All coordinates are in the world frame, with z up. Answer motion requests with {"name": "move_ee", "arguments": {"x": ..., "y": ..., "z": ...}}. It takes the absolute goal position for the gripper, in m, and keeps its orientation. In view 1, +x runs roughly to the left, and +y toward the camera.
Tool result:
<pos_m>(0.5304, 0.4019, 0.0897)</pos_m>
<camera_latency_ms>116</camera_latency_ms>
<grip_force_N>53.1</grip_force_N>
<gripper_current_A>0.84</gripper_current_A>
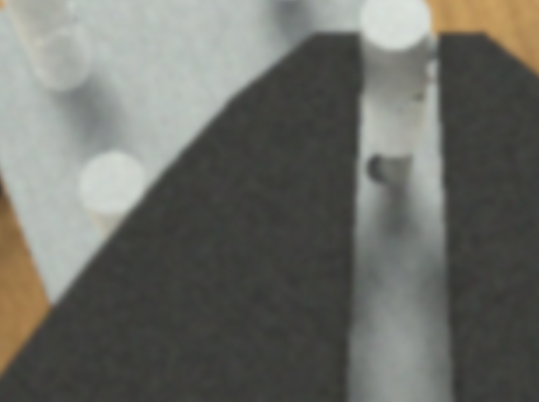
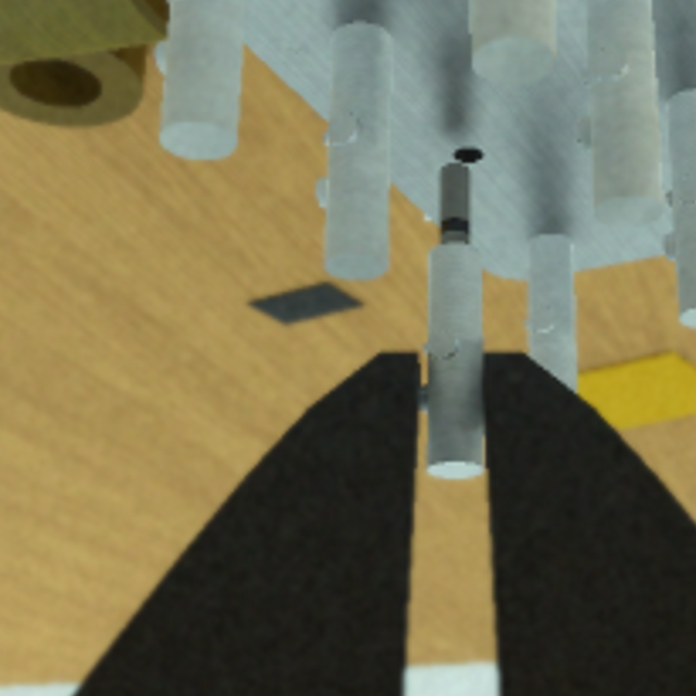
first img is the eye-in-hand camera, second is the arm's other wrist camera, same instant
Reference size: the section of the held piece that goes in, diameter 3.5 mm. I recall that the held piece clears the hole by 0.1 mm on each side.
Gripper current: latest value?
0.84 A

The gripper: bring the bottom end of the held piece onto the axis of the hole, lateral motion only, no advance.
{"name": "move_ee", "arguments": {"x": 0.5318, "y": 0.4007, "z": 0.0897}}
